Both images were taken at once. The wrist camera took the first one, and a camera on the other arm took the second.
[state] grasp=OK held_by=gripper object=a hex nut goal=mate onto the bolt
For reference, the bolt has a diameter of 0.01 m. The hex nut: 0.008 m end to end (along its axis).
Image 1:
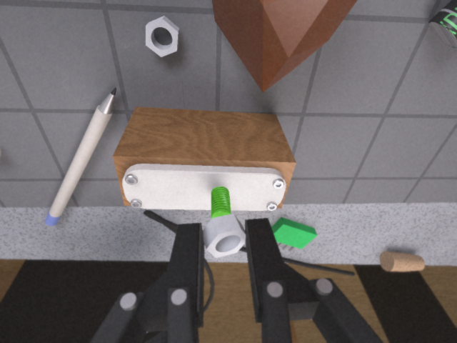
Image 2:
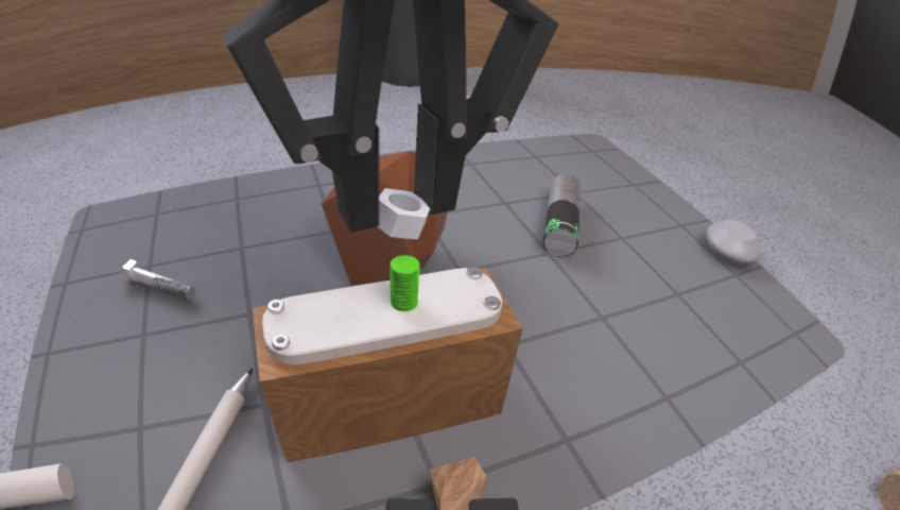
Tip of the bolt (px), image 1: [221, 218]
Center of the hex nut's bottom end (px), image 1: [221, 227]
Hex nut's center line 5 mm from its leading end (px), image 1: [225, 237]
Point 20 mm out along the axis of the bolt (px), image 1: [223, 255]
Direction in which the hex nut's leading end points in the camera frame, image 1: [-0.33, -0.61, 0.71]
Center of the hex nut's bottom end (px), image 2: [397, 224]
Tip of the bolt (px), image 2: [404, 263]
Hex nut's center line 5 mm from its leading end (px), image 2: [401, 211]
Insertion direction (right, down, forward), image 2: [-0.07, 0.78, 0.62]
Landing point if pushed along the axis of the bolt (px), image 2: [397, 251]
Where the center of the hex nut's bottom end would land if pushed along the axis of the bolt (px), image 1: [220, 208]
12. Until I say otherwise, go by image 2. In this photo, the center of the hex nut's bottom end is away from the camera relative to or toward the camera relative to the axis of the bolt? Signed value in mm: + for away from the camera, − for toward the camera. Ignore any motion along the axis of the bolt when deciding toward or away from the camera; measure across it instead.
6
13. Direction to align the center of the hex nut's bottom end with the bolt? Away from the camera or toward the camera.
Toward
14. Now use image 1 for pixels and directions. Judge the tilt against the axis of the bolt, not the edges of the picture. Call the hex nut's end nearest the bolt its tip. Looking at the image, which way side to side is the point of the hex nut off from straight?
Left
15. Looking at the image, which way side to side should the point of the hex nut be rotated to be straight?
Right
